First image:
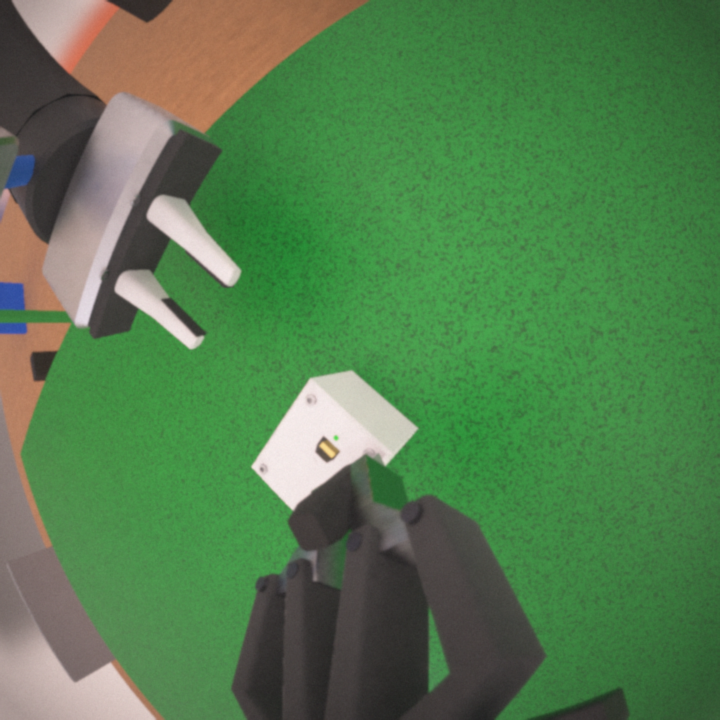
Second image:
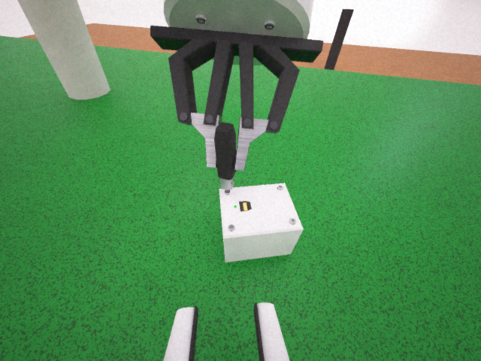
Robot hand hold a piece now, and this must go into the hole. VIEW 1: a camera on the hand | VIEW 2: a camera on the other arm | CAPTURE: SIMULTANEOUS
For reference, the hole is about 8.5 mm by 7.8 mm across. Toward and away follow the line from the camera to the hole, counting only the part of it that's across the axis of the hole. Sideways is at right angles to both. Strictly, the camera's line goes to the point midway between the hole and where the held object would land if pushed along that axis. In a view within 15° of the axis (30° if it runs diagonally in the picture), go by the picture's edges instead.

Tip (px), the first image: (374, 466)
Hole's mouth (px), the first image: (326, 450)
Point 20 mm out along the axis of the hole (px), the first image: (296, 467)
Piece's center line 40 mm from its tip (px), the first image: (320, 520)
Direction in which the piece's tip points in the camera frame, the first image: [0.37, -0.06, 0.93]
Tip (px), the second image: (227, 186)
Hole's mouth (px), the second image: (245, 205)
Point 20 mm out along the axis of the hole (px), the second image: (246, 185)
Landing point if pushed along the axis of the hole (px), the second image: (228, 188)
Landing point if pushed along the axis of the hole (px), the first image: (377, 464)

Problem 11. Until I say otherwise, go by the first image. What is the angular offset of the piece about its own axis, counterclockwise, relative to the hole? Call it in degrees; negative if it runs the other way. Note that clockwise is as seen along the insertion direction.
-26

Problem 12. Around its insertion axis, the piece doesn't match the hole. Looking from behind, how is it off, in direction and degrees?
Clockwise by 26°

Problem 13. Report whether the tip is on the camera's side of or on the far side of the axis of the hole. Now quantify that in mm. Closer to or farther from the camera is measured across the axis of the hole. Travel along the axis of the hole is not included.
Camera's side, 13.6 mm

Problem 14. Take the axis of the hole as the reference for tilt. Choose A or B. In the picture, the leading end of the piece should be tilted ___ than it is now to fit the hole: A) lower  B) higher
A

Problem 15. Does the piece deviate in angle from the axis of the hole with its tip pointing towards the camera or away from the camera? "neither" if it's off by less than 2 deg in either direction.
neither
